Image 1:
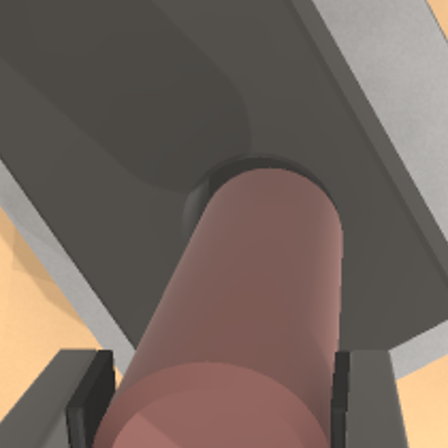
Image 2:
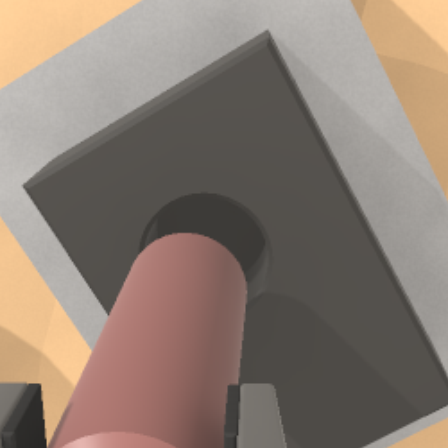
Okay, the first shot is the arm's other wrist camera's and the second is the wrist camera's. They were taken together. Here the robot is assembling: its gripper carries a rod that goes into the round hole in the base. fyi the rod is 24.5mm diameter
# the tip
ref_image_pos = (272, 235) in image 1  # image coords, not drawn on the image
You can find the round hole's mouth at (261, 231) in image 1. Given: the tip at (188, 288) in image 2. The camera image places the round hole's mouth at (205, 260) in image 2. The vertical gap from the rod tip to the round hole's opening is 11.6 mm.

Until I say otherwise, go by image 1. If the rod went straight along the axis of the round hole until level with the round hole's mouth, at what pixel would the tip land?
(277, 217)

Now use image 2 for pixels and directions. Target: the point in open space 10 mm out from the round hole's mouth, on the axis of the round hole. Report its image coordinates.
(203, 273)

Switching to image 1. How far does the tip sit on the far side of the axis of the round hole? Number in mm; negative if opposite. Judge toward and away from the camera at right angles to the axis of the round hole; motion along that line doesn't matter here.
-4

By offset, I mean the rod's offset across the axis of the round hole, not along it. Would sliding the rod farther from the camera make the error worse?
No

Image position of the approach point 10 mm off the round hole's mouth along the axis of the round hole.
(256, 247)

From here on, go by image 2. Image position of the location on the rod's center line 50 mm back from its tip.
(161, 387)

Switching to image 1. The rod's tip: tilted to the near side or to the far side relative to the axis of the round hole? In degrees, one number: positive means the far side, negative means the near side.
+1.6

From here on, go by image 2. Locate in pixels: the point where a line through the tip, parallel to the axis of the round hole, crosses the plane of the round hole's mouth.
(191, 272)

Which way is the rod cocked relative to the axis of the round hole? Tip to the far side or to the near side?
near side
